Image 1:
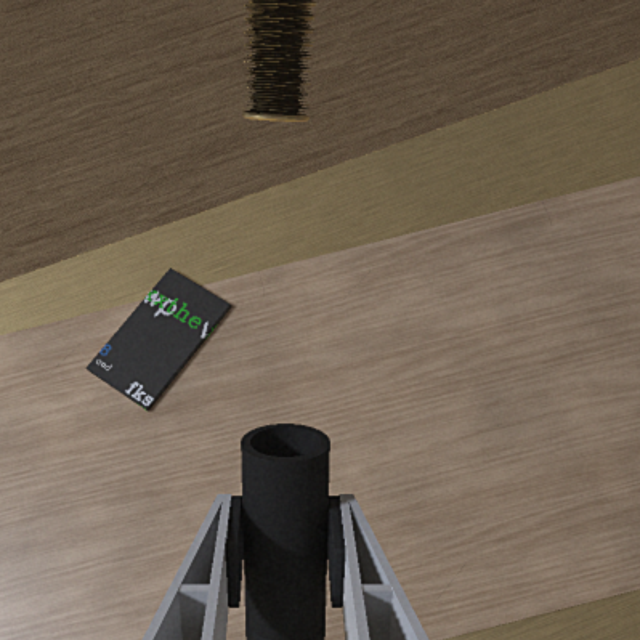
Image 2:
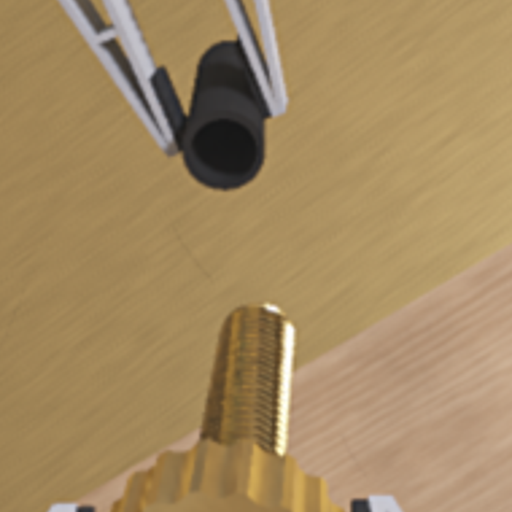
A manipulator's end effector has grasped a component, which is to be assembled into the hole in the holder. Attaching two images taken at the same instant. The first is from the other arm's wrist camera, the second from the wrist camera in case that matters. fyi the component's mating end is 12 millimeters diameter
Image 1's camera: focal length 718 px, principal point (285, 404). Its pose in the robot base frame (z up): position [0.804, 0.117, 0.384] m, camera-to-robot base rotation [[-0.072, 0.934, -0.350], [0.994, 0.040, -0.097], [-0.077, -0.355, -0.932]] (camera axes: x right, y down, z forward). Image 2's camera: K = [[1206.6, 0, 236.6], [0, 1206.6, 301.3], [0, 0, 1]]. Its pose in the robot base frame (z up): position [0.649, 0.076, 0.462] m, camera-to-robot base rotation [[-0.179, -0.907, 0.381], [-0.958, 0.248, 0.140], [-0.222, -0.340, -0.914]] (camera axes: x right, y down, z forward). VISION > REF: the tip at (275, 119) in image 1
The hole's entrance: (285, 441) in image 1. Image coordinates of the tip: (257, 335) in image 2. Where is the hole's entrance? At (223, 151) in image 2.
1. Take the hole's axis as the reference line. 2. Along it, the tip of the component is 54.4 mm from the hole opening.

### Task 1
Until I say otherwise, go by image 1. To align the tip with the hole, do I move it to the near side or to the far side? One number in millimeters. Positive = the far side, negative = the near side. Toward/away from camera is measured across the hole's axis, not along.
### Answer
-13.7
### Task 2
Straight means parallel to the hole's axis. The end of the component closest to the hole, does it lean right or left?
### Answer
It leans left.
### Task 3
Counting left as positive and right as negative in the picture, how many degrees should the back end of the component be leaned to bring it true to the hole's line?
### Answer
3°
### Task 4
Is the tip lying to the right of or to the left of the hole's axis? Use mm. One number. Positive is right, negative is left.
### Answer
-1.6
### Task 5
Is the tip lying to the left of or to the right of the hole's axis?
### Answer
Left
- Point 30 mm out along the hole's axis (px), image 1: (285, 278)
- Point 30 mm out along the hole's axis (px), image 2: (218, 207)
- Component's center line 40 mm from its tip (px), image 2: (237, 477)
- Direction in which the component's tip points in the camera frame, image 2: [0.08, -0.43, 0.90]
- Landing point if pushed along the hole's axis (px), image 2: (258, 209)
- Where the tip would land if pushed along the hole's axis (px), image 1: (277, 412)
